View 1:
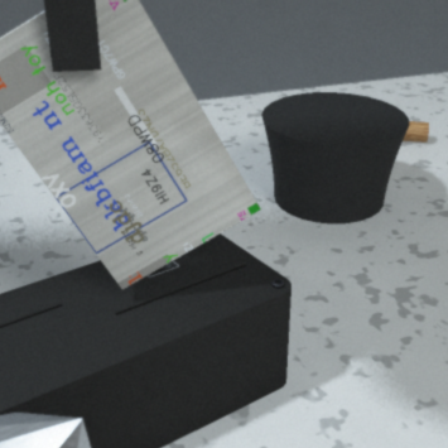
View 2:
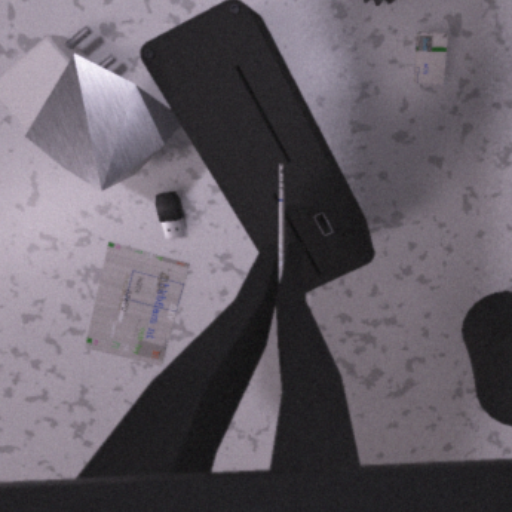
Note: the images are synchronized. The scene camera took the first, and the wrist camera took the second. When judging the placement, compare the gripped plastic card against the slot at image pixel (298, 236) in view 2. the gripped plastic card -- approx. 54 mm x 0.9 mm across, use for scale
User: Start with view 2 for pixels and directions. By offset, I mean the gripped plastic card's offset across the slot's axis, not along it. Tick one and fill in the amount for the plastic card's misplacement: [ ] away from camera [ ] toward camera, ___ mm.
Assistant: Away from camera, 3 mm
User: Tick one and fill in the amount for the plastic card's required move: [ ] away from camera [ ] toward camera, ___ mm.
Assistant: Toward camera, 3 mm
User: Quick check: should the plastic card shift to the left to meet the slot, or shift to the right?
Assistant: It should shift to the right.
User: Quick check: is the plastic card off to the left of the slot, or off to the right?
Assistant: It's off to the left.
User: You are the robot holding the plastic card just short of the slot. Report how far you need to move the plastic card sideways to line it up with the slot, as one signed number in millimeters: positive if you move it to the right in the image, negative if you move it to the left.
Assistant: +5 mm
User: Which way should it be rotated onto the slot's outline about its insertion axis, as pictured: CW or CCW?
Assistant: CCW
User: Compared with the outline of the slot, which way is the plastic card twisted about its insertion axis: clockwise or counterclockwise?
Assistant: It's twisted clockwise.
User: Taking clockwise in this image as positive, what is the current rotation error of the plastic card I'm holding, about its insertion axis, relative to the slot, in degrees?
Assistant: +26.4°
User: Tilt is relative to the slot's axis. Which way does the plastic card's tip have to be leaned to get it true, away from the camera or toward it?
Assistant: Toward
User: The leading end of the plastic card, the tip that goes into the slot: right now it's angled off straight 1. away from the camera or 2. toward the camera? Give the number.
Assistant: 1
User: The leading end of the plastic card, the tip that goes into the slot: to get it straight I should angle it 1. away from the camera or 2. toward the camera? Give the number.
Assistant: 2
